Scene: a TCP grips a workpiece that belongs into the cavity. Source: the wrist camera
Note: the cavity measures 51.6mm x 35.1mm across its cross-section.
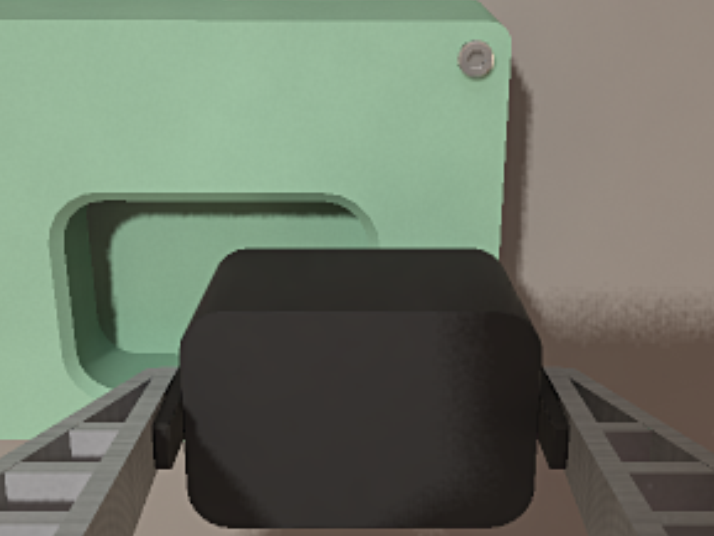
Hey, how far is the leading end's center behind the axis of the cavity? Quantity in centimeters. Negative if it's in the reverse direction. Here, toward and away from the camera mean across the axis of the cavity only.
0.00
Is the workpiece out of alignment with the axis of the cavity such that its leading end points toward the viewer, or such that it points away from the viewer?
Away
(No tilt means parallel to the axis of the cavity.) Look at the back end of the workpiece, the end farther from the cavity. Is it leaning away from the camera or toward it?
Toward it
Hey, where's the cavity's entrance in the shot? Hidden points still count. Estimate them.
(217, 303)
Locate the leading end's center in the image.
(360, 341)
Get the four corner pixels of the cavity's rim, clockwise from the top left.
(55, 203), (368, 205), (367, 396), (77, 394)
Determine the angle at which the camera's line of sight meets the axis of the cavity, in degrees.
23
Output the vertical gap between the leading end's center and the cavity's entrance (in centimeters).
0.52
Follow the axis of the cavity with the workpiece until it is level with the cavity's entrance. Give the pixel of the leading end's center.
(360, 329)
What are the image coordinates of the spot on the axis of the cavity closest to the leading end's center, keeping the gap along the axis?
(213, 315)
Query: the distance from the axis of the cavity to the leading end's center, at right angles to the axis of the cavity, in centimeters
2.50
